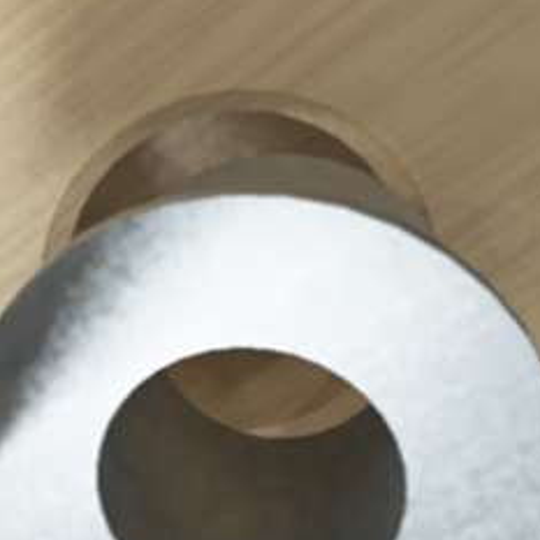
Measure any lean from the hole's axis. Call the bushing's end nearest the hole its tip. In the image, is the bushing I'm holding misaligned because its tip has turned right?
Yes
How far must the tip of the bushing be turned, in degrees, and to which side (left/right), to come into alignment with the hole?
8 degrees, left
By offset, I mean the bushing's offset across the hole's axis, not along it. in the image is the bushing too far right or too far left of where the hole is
too far right
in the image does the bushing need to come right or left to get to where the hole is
left
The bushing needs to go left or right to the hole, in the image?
Left
